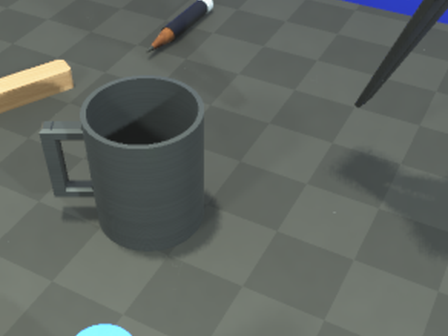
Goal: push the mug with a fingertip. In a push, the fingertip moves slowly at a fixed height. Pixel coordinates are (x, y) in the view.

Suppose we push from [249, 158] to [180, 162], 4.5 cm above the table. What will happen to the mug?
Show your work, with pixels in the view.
In the view, it goes mostly left.
The center of mass is at [138, 171]. Projected to the push's height, it's at [137, 164].
The push's line passes through the center of mass.
Pushing left, through the center of mass, slides it with almost no turn.
Answer: It slides along with almost no turn.
